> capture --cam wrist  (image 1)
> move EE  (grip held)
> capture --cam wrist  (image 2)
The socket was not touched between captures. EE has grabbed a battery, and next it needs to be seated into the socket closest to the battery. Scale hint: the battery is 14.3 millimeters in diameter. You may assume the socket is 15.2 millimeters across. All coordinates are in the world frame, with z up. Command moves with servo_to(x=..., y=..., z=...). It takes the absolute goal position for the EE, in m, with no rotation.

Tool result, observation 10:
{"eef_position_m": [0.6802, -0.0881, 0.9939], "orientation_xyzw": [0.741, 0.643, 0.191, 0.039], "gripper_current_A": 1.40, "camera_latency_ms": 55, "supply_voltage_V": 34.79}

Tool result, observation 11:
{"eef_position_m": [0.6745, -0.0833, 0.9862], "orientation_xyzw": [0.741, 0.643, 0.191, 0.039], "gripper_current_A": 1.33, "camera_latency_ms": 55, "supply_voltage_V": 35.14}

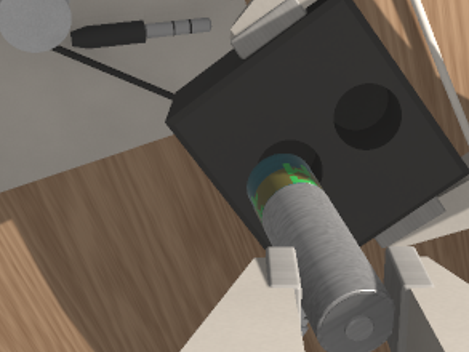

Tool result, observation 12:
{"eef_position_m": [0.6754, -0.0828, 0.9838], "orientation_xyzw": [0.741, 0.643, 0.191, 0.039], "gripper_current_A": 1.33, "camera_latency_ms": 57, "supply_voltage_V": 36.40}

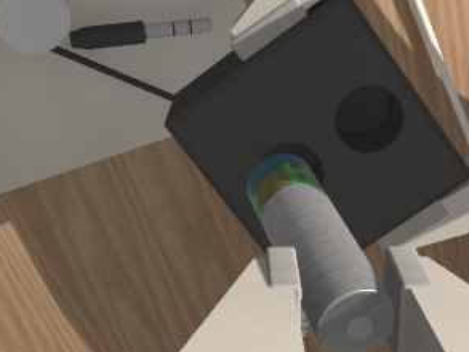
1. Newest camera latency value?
57 ms

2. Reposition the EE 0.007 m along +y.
servo_to(x=0.6754, y=-0.0758, z=0.9838)

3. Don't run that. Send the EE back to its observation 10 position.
servo_to(x=0.6802, y=-0.0881, z=0.9939)
